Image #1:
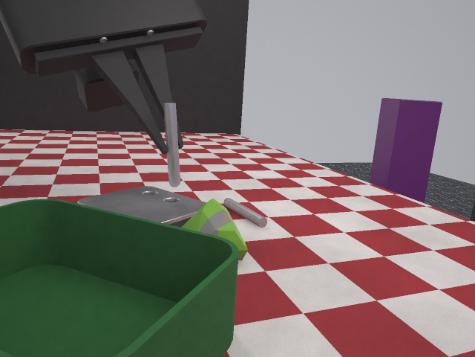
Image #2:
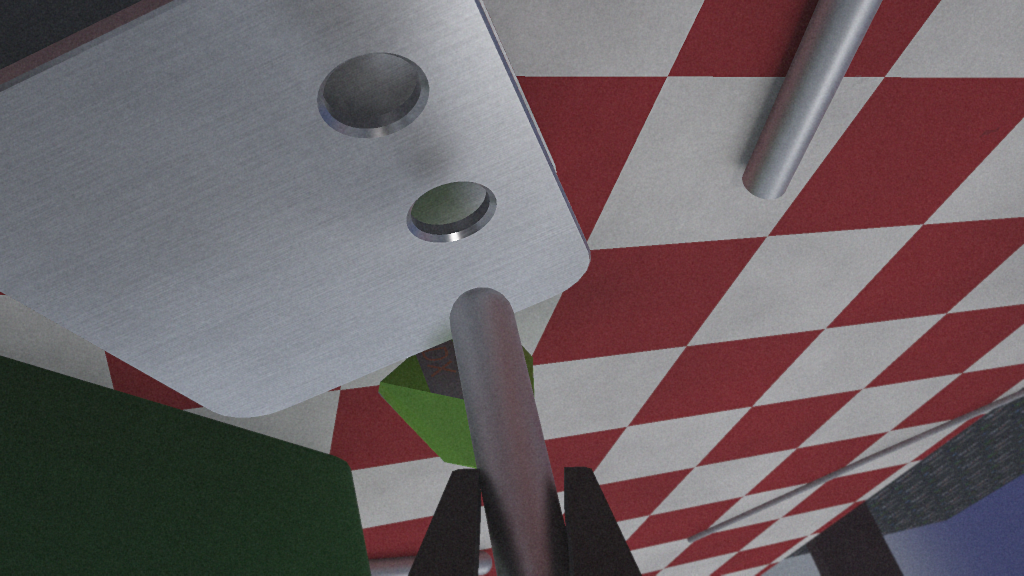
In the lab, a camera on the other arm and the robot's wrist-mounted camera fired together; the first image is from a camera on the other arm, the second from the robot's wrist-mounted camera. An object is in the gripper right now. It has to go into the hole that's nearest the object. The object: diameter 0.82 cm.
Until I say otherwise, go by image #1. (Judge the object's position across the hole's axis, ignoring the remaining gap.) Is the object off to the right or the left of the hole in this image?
The right

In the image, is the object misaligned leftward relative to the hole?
No

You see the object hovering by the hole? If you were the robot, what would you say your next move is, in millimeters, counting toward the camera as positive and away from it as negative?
-3 mm

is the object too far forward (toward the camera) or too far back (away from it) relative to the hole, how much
too far forward, 3 mm

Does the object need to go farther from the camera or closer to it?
Farther from the camera, by 3 mm.

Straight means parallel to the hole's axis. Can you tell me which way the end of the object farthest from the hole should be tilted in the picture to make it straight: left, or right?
Right

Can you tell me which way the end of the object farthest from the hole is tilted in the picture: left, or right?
Left

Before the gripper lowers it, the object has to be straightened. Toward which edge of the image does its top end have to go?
Right
